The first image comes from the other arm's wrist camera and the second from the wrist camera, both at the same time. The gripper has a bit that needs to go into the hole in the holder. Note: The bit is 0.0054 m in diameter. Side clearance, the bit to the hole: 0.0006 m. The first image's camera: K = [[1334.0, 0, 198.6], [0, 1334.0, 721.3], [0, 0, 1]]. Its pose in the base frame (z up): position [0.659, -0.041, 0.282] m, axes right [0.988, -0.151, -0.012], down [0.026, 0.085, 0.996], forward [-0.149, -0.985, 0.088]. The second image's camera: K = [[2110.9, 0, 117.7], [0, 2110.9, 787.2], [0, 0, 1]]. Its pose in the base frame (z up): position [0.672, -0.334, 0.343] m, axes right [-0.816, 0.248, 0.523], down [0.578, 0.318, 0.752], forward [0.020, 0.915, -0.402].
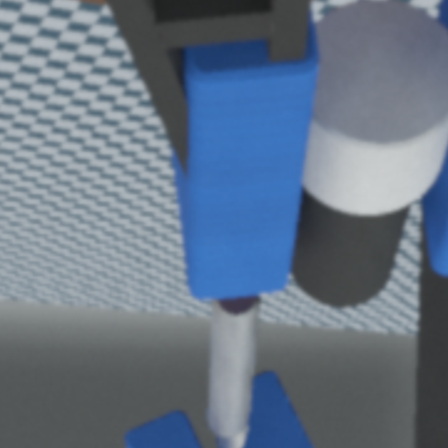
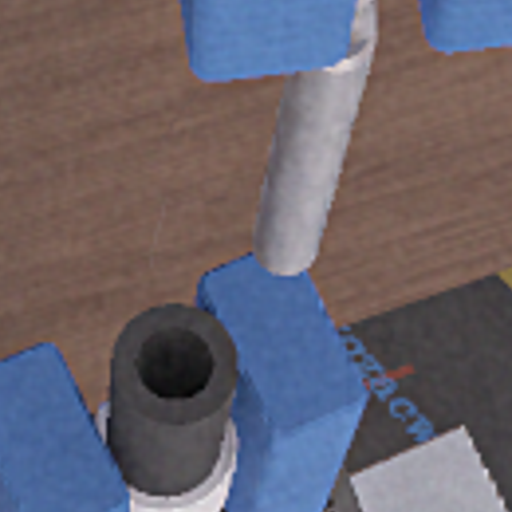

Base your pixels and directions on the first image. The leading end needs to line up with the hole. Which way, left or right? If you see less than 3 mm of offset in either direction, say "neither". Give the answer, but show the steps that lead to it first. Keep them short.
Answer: Leading end at (236, 297), hole at (340, 259)
Gap along the axis ≈ 9.6 mm
Pushed straight in, it lands at (239, 250)
Its miss has a component of 101.3 px left
Scale that way ≈ 9.79 px/mm
Offset = 101.3 / 9.79 = 10.3 mm
=> right
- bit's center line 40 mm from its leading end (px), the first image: (226, 441)
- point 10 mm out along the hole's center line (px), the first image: (330, 307)
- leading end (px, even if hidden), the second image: (284, 246)
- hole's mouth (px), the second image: (175, 363)
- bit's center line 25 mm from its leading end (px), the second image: (322, 89)
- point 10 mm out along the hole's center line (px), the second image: (182, 316)
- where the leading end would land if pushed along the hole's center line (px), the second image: (272, 295)
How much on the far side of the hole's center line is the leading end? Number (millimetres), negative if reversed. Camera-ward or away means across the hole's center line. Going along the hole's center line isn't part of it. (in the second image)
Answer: 7.7
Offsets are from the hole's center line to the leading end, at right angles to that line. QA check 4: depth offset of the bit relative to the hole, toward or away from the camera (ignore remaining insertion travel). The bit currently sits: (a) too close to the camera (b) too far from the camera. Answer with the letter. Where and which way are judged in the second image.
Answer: b
